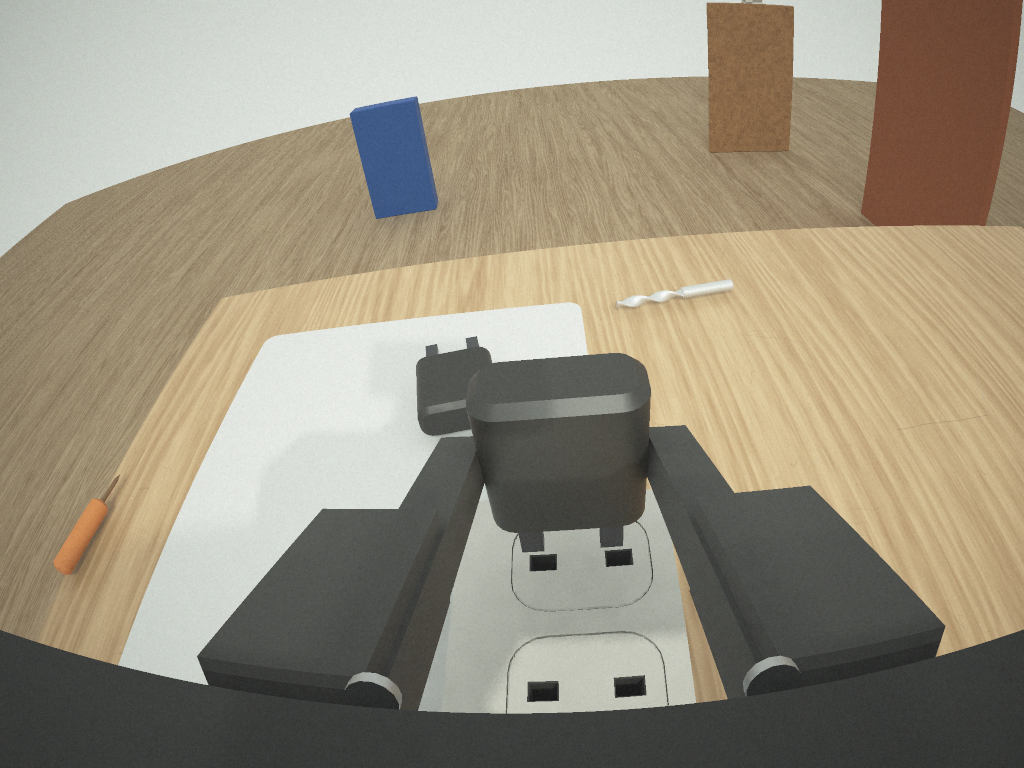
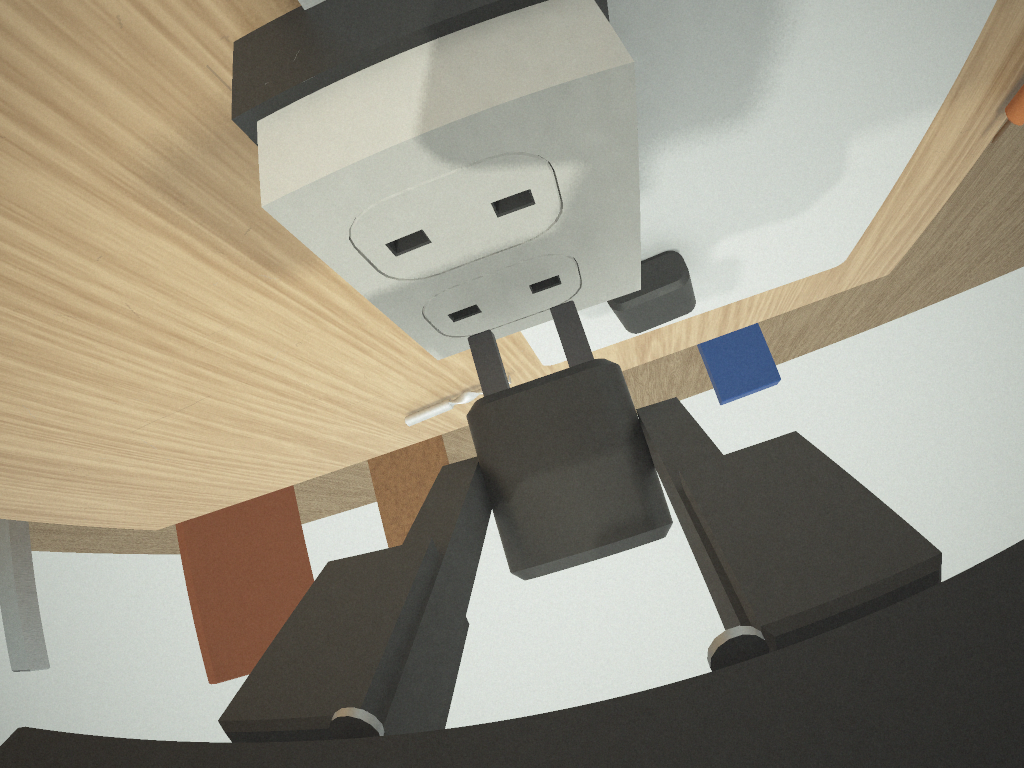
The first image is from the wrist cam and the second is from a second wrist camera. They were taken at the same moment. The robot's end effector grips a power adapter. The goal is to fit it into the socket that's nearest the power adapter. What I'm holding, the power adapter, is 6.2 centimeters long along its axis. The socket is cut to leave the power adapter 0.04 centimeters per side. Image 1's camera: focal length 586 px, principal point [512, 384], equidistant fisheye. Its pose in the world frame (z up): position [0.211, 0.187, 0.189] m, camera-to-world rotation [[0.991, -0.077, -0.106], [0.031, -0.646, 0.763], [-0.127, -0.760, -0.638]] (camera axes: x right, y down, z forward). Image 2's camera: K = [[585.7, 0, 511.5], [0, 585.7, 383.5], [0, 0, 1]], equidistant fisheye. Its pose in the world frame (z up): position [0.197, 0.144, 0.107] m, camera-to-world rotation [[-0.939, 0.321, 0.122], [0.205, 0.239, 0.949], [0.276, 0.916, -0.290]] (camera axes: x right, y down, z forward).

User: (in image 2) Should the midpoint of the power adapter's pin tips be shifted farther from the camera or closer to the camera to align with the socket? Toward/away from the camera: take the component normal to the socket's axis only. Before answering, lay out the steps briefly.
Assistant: Image 2: tip at [521, 320], socket at [504, 299]
Image 1: tip at [572, 544], socket at [581, 560]
Let g be the gap along the axis, d the offset away from image 2's camera, and s the offset to the right in image 2
s ≈ 2.3 mm
In image 2 it looks 6.4 mm out along the axis: 0.91 g + 0.42 d = 6.4
In image 1 it looks 4.6 mm out along the axis: 0.54 g + 0.84 d + 0.09 s = 4.6
Solving: g = 6.6 mm, d = 1.0 mm
=> Closer
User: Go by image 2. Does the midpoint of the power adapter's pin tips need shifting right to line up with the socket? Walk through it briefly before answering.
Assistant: Tip at [521, 320], socket at [504, 299]
Gap along the axis ≈ 6.6 mm
Pushed straight in, it lands at [513, 298]
Its miss has a component of 8.8 px right
Scale that way ≈ 3.9 px/mm
Offset = 8.8 / 3.9 = 2.3 mm
=> No
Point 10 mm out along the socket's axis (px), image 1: [579, 541]
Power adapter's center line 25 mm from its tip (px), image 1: [567, 489]
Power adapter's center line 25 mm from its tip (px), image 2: [550, 412]
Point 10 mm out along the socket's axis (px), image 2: [515, 333]
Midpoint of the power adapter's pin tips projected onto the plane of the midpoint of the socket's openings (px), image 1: [573, 557]
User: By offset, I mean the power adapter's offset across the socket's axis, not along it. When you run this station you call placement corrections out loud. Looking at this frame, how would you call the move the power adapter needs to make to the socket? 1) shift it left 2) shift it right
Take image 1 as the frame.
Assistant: 2
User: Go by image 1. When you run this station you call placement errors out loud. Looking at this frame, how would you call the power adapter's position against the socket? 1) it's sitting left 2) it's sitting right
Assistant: 1
